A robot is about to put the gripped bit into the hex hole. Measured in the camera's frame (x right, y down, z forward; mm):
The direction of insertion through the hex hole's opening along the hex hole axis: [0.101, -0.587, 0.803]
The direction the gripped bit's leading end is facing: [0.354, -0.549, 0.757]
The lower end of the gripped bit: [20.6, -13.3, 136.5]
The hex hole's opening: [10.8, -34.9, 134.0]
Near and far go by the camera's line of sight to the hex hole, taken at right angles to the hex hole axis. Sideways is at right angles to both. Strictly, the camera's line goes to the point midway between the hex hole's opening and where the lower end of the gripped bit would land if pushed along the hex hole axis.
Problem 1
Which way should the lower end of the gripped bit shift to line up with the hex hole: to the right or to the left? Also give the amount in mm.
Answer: left, 9.8 mm
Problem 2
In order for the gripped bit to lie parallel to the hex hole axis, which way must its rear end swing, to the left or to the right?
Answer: right
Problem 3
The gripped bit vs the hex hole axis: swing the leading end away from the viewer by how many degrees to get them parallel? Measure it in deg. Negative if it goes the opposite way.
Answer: -1
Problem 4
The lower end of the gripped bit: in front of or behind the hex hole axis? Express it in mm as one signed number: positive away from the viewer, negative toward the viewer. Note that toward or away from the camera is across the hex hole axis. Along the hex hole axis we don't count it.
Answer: 19.4
